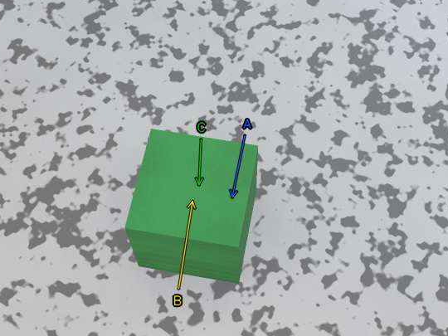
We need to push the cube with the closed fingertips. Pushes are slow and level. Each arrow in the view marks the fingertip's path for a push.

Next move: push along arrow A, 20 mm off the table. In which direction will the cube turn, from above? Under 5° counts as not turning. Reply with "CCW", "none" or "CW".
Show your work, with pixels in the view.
The push goes from [244, 135] to [232, 197].
In the view, it goes mostly down.
The center of mass is at [196, 208].
The push's line passes right of the center of mass.
Pushing down, right of the center of mass, turns it clockwise.
Answer: CW
